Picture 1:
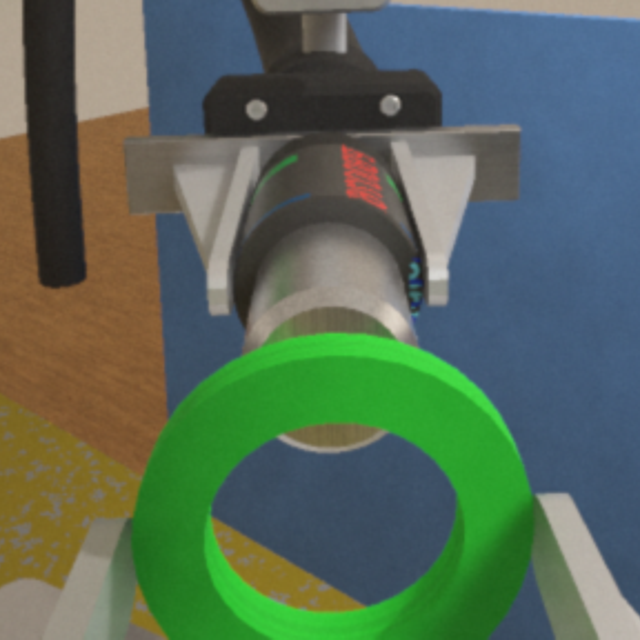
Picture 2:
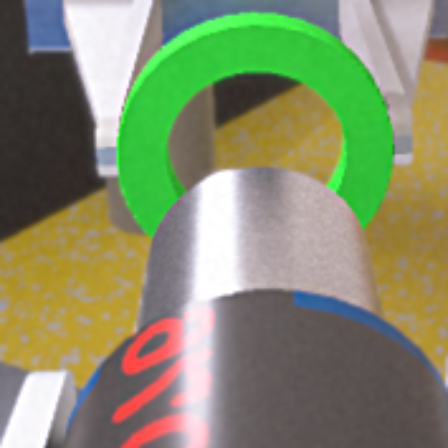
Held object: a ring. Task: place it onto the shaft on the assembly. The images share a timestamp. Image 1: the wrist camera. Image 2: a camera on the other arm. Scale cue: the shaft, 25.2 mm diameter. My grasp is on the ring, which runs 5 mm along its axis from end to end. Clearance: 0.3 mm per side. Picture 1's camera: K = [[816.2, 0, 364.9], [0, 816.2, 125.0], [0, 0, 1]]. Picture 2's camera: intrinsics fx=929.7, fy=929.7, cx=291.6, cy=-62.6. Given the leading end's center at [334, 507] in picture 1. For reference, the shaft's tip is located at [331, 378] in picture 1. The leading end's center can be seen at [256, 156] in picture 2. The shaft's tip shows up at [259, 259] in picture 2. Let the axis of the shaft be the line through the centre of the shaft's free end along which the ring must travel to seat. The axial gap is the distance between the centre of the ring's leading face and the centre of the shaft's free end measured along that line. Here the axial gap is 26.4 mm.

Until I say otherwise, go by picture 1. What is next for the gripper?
It's lined up and straight, so guide it straight on.
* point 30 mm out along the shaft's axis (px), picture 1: [335, 532]
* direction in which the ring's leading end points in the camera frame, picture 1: [-0.06, -0.21, 0.98]
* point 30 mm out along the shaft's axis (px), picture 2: [255, 145]
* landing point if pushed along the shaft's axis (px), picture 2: [259, 259]
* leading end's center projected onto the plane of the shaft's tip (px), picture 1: [331, 378]
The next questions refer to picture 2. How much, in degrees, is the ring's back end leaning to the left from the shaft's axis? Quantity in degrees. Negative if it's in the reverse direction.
0
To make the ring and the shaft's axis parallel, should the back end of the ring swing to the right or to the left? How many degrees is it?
0°
